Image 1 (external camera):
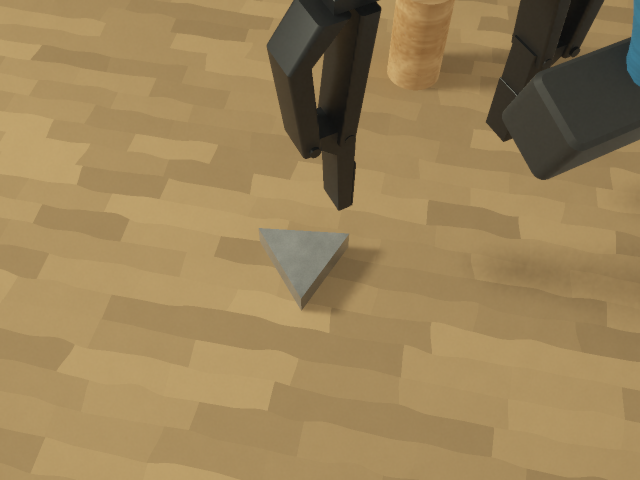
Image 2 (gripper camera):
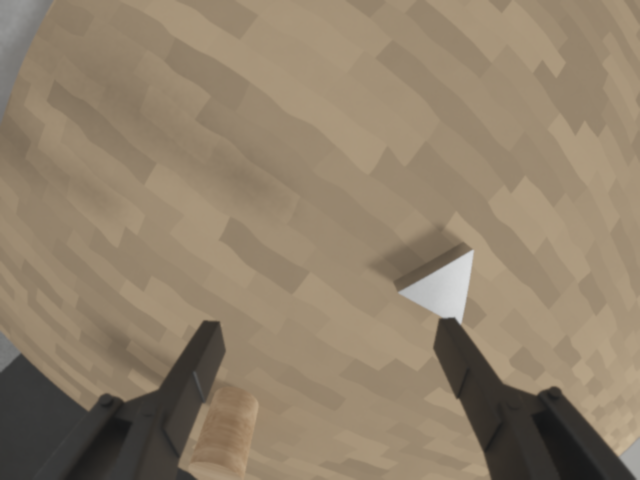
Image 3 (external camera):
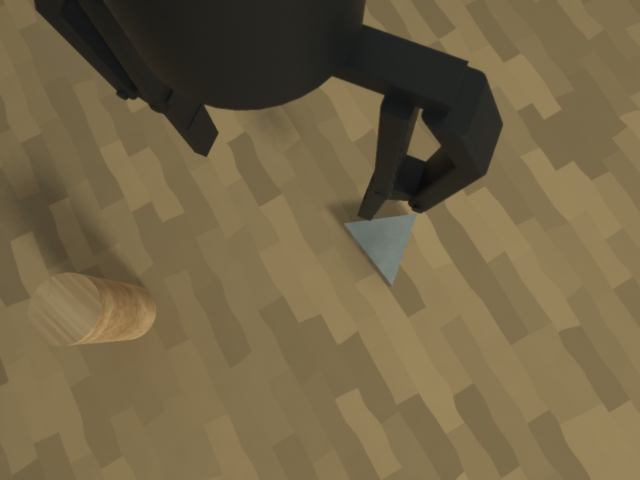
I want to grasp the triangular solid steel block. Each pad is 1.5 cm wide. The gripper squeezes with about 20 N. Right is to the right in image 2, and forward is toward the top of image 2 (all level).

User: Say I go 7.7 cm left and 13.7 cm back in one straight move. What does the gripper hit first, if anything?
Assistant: Nothing
